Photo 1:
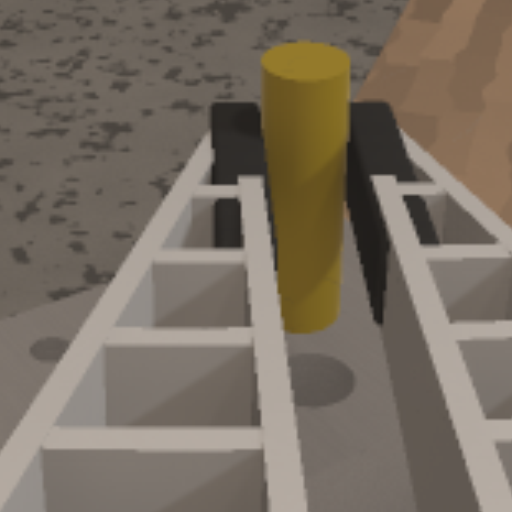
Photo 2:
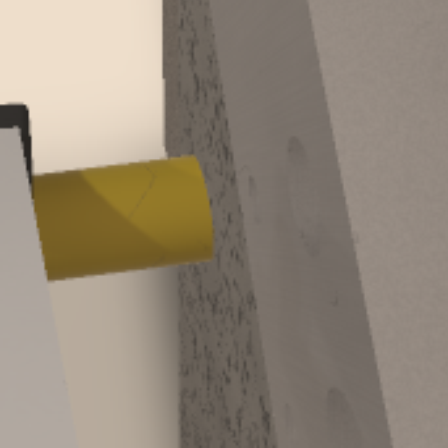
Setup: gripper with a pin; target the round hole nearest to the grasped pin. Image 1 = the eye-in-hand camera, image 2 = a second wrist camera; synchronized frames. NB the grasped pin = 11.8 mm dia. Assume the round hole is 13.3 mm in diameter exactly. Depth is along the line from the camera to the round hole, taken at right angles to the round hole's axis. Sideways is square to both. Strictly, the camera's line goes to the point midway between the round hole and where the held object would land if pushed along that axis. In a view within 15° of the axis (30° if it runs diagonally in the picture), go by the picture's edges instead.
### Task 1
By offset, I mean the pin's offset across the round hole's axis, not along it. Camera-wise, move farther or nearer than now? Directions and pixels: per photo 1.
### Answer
Nearer
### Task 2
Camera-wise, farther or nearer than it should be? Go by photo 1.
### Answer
Farther
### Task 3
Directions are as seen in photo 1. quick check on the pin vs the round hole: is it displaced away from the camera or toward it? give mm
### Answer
away from the camera, 2.4 mm
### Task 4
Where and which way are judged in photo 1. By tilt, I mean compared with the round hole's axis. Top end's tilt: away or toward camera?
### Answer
toward
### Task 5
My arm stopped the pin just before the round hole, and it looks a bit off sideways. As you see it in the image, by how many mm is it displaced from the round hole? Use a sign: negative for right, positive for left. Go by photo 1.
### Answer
+2.3 mm
